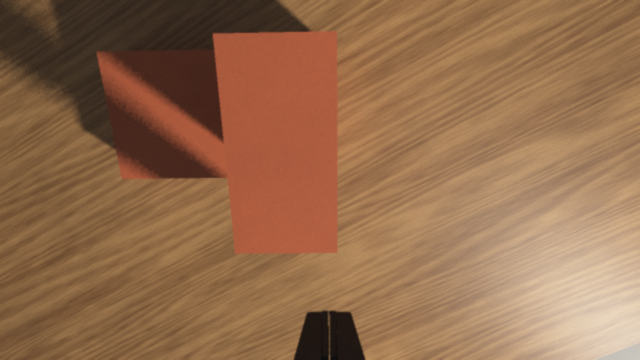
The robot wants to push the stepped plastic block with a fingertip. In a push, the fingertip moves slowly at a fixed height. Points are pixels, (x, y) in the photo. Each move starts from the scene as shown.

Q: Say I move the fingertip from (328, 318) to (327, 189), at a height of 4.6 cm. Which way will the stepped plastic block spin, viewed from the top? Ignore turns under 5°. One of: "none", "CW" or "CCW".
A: CCW

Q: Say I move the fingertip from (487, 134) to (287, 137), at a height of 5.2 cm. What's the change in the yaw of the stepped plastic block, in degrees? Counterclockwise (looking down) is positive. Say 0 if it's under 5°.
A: 0

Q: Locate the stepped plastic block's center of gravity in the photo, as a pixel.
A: (254, 120)

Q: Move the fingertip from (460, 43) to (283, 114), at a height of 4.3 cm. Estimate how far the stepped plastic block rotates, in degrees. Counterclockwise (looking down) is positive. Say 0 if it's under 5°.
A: 0

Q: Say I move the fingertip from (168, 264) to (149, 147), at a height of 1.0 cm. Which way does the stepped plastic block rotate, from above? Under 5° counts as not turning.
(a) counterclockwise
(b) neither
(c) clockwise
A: c

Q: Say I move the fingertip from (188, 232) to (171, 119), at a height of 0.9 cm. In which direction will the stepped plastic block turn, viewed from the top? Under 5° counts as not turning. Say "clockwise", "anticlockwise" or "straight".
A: clockwise

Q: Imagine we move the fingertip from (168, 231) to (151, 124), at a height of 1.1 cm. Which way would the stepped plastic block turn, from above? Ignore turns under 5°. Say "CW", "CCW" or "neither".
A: CW

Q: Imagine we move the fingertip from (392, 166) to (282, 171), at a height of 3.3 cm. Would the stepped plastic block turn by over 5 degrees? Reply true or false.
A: true

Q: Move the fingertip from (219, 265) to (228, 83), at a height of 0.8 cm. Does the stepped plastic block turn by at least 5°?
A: Yes
